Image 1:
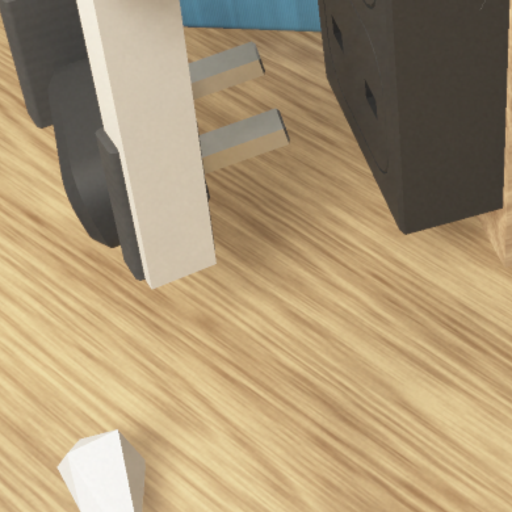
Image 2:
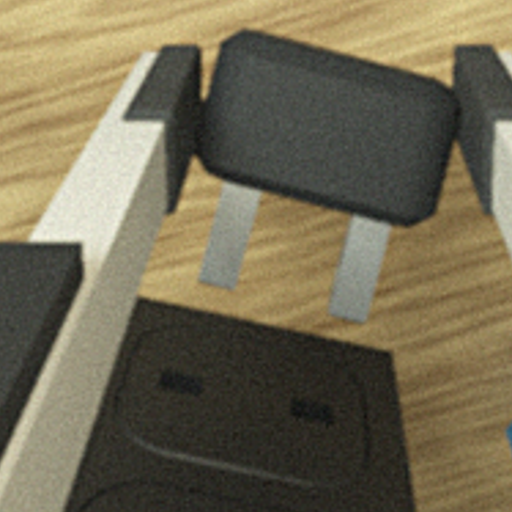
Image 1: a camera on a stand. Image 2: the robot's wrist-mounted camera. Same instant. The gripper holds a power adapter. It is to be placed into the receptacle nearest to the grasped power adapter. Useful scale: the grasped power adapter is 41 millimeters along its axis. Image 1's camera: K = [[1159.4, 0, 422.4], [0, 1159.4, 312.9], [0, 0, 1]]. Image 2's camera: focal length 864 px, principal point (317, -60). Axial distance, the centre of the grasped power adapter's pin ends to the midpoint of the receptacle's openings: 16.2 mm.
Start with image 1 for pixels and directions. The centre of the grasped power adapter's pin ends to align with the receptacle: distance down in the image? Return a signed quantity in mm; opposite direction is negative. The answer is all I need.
-0.9
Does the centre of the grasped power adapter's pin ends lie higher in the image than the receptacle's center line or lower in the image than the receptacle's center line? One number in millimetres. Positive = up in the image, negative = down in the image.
-0.9
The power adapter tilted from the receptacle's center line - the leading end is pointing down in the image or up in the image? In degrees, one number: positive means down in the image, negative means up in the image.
-6
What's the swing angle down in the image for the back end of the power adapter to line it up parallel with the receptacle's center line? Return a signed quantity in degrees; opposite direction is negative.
-6
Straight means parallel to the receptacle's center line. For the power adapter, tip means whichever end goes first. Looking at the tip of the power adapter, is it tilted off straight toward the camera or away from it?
Toward
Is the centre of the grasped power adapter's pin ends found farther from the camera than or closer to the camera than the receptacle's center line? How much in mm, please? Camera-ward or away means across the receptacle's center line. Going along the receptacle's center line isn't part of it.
Farther, 3.2 mm
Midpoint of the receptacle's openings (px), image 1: (353, 65)
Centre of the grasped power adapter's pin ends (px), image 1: (272, 90)
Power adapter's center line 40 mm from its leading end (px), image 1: (76, 159)
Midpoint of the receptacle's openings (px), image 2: (246, 397)
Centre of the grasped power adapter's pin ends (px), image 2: (281, 299)
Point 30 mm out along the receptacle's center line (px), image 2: (287, 227)
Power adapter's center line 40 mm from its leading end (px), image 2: (343, 63)
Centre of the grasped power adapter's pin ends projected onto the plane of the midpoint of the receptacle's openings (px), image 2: (259, 389)
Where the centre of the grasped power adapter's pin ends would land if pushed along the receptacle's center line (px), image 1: (351, 70)
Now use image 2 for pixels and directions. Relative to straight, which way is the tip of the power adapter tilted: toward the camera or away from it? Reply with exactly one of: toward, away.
toward
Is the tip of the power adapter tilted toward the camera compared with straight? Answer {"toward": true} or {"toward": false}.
{"toward": true}
